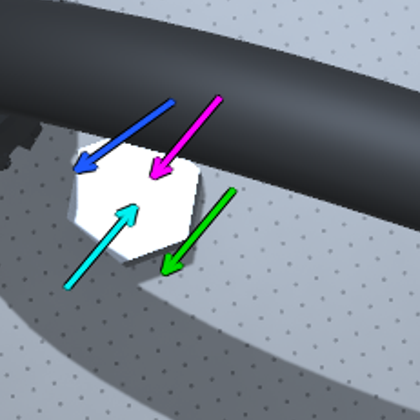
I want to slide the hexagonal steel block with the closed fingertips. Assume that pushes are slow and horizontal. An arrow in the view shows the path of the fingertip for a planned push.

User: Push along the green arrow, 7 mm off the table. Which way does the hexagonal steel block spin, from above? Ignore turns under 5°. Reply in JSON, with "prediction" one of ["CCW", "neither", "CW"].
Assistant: {"prediction": "CW"}
